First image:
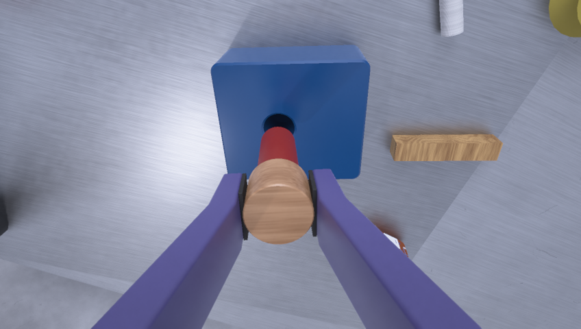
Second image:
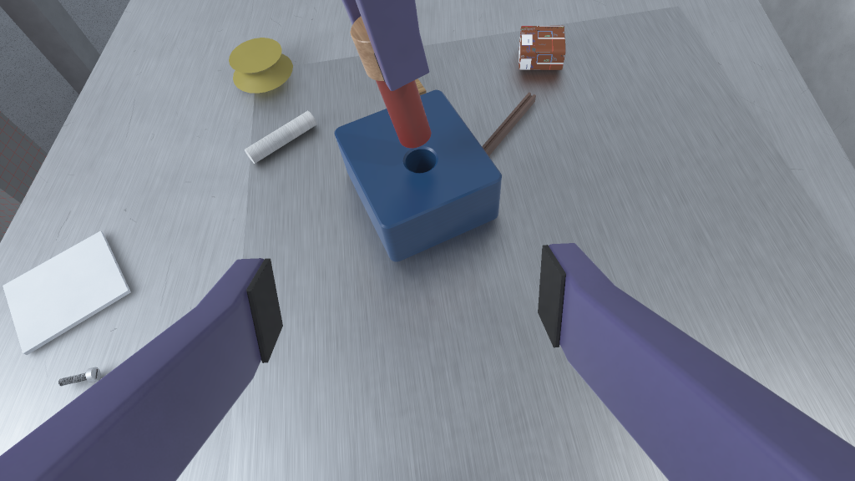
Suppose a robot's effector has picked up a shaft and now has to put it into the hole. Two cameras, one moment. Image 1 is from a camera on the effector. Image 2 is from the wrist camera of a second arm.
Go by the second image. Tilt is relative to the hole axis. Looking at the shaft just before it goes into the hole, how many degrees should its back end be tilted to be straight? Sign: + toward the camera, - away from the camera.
+2°
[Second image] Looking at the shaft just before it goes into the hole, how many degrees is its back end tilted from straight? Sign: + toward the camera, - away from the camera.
-2°
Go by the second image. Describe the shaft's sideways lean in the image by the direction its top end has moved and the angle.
Left, 9°
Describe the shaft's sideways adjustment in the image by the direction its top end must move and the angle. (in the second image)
Right, 9°
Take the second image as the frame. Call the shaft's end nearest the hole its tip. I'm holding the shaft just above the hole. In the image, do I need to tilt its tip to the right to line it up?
No
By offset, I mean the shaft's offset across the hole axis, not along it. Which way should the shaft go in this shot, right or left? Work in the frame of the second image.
It should go right.
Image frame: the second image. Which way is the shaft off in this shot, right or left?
It's off to the left.
